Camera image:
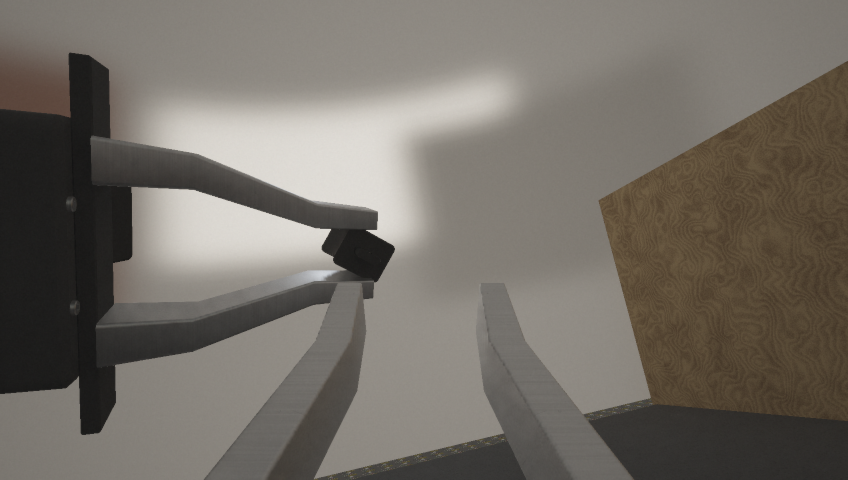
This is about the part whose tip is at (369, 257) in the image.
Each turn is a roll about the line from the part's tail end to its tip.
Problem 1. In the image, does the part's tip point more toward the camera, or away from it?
toward

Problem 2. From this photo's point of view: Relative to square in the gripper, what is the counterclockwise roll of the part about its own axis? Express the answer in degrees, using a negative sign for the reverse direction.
-27

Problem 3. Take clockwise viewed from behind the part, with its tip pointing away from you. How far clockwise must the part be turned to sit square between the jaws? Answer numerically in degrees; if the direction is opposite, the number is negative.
27

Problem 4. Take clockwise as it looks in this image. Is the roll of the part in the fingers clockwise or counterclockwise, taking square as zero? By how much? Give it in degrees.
clockwise, 27°
